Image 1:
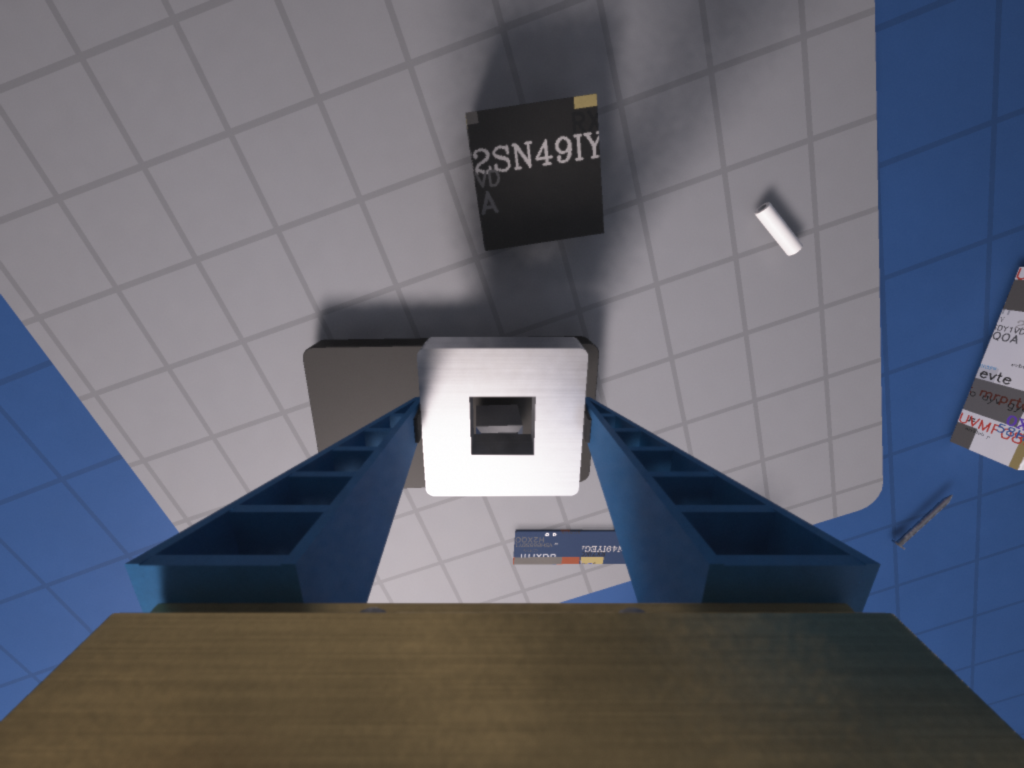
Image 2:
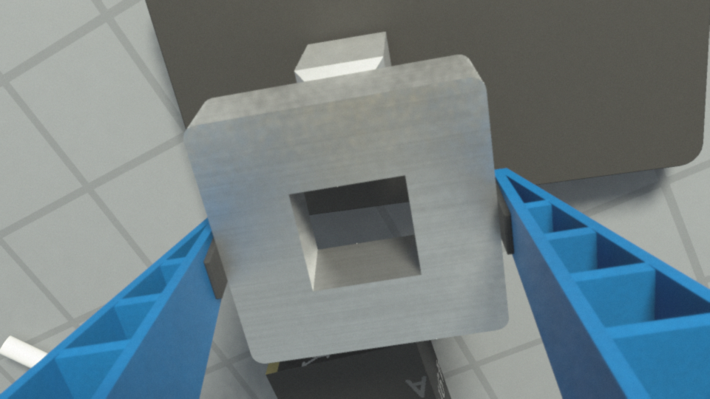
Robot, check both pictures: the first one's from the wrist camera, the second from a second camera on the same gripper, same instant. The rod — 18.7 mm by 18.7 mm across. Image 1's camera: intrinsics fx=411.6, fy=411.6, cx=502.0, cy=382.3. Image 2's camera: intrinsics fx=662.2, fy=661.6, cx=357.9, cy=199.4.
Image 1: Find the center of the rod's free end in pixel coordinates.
[499, 449]
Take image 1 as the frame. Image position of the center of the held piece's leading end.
[502, 407]
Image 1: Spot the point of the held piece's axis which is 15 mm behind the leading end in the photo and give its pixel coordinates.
[502, 424]
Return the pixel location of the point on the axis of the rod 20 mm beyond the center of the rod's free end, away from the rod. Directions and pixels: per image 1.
[502, 476]
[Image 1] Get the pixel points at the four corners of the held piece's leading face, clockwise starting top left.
[425, 336], [579, 336], [571, 470], [434, 470]
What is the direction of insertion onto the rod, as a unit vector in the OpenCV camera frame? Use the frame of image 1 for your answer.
[-0.06, -0.33, 0.94]
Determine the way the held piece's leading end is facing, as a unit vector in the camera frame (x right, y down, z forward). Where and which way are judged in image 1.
[0.00, -0.33, 0.94]
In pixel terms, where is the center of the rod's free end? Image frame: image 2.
[346, 109]
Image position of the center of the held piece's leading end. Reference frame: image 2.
[357, 198]
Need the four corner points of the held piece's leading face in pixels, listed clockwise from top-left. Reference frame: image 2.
[199, 99], [470, 51], [495, 284], [264, 318]
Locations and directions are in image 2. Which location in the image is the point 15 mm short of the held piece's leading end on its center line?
[357, 231]
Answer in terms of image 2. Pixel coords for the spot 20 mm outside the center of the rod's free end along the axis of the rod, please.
[337, 146]
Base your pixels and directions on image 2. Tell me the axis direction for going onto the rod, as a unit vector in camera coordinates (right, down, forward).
[0.06, -0.45, 0.89]
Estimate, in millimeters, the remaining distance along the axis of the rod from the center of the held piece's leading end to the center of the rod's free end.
3.1 mm
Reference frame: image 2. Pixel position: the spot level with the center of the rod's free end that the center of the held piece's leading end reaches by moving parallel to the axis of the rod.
[358, 192]
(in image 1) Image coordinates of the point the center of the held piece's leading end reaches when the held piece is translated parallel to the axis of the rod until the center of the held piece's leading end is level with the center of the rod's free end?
[502, 404]
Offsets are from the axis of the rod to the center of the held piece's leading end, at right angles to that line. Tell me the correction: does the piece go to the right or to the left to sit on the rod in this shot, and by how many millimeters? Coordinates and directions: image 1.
To the left, 3.2 millimeters
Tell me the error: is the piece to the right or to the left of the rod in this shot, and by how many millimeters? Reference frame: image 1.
To the right, 3.2 millimeters
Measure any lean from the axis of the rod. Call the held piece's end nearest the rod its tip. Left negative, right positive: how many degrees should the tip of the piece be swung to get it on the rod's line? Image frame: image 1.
-4°
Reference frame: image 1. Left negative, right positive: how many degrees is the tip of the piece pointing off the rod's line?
4°
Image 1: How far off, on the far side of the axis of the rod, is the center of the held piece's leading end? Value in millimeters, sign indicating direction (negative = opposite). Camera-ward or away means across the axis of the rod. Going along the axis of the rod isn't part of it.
-19.0
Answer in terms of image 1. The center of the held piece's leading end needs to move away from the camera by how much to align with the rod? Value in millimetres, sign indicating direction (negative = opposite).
19.0
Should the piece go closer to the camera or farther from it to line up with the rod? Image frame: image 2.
Closer
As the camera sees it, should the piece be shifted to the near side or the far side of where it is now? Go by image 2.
the near side
